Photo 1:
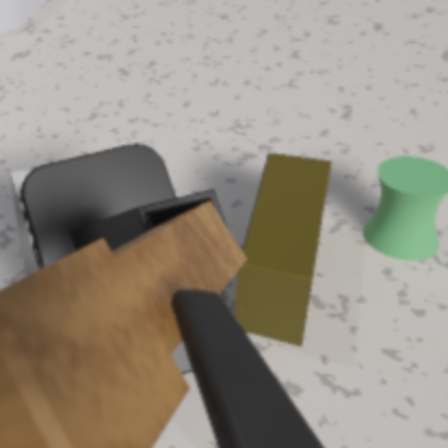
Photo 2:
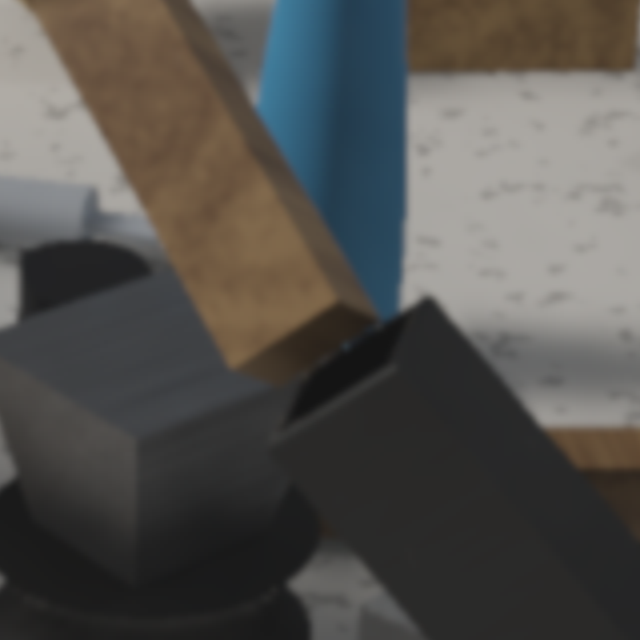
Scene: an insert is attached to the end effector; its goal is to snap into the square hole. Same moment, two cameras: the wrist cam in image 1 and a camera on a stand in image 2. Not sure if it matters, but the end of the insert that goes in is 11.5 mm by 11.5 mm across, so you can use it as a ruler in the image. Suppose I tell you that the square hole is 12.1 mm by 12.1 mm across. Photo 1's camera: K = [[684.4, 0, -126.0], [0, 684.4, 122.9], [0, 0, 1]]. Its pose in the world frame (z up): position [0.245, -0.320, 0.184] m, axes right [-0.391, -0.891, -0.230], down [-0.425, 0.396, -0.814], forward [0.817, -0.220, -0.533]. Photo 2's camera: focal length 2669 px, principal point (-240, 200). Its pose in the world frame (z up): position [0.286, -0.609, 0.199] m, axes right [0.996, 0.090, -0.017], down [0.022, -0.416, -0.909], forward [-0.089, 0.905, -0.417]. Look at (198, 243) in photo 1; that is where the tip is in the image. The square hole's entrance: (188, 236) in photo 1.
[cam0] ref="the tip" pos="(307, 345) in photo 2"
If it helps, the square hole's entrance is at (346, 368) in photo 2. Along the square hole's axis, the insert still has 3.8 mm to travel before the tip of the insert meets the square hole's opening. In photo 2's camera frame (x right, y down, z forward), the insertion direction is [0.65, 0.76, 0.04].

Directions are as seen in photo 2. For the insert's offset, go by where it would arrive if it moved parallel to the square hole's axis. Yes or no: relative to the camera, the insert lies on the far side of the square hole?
Yes
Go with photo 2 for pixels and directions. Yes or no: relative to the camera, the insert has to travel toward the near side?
Yes
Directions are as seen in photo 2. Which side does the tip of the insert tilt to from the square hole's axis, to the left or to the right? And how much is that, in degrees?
10° left
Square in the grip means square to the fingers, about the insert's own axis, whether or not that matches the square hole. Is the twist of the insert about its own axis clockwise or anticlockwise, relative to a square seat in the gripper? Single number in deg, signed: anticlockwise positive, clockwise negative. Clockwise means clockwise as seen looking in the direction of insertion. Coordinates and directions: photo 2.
+32
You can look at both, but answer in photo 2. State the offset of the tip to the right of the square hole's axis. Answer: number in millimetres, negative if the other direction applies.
-1.3
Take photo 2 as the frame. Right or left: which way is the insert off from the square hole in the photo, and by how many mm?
Left, 1.3 mm
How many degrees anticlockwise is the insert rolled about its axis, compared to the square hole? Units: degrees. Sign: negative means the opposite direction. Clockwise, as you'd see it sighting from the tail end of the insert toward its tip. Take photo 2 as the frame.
+14
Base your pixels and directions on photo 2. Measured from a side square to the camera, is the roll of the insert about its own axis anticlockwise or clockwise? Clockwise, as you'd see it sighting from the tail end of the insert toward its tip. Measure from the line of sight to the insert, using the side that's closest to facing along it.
Clockwise
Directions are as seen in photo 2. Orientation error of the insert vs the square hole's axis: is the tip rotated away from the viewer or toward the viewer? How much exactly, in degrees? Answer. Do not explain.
31° toward
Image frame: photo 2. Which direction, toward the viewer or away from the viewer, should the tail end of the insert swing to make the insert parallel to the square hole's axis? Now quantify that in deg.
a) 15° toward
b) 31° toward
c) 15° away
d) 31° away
b
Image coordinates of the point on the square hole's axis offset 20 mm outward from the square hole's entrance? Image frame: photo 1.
(230, 229)
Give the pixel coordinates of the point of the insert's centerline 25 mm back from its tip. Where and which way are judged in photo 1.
(165, 269)
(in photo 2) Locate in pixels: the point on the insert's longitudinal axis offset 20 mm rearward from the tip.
(205, 167)
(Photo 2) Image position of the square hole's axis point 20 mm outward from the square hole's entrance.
(204, 200)
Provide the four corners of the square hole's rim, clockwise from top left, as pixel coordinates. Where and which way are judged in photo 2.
(311, 371), (412, 306), (385, 365), (280, 431)
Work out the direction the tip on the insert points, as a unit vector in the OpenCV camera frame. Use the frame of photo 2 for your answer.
[0.39, 0.81, -0.45]
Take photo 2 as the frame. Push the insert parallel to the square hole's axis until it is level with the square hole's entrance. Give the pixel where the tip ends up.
(334, 376)
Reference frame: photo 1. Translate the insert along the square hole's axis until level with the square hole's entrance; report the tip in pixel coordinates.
(191, 244)
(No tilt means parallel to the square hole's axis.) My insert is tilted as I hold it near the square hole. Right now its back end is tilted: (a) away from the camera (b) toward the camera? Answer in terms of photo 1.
b
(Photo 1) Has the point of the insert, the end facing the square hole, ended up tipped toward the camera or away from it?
Away from it
